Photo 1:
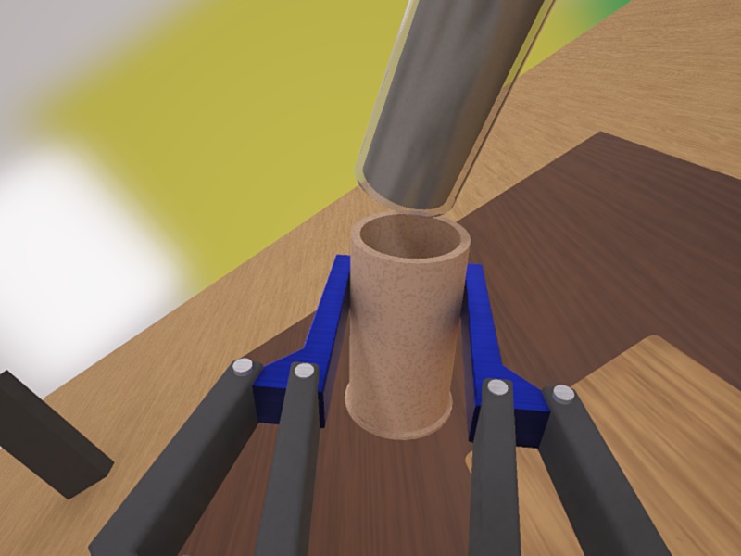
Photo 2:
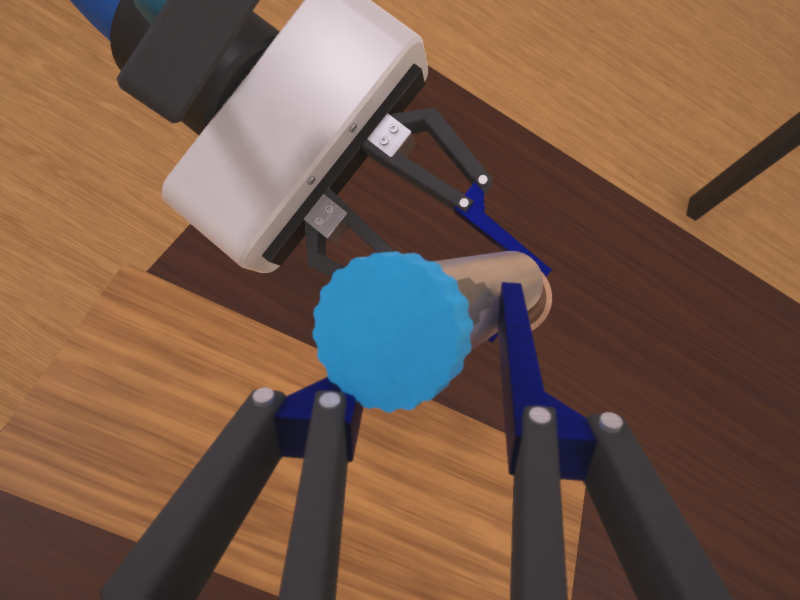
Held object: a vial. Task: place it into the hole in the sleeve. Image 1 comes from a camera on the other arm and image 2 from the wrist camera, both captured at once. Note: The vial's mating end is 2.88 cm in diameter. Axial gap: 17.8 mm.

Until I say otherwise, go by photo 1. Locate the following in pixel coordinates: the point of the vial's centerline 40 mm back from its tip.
(463, 40)
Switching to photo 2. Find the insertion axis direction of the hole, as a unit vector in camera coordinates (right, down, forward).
[0.06, 0.00, 1.00]
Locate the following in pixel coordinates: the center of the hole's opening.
(514, 297)
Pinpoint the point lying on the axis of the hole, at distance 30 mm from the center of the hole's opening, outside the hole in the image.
(523, 297)
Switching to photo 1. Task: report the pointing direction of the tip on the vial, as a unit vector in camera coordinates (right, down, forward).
[-0.29, 0.70, 0.66]
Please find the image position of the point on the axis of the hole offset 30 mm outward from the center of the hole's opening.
(417, 134)
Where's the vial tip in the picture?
(403, 186)
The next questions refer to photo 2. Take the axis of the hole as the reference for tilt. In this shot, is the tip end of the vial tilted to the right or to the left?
It's tilted to the right.
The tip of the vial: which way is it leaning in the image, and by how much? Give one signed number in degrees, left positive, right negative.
-19°
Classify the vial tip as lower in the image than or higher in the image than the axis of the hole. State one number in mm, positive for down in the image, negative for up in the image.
-7
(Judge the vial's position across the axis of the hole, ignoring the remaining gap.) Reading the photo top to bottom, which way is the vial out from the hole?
Toward the top
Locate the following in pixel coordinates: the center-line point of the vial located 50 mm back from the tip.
(483, 293)
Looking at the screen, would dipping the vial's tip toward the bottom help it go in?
Yes
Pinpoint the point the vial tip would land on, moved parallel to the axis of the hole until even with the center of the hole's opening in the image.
(506, 283)
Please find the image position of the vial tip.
(511, 282)
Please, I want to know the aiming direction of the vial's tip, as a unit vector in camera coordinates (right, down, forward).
[0.38, -0.11, 0.92]
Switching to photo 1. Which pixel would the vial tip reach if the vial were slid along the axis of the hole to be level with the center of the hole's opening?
(400, 244)
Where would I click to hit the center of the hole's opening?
(410, 234)
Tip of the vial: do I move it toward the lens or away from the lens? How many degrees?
Toward the lens, 11°
